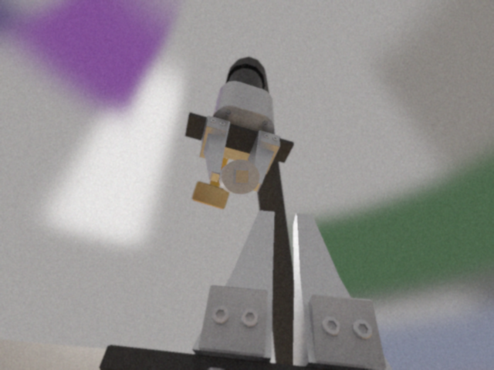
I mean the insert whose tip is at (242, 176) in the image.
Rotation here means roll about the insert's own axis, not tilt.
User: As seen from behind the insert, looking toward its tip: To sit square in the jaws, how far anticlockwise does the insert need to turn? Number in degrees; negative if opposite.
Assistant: +12
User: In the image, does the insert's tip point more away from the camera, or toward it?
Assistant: toward
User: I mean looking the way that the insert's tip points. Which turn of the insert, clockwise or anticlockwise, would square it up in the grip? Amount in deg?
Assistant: anticlockwise, 12 degrees
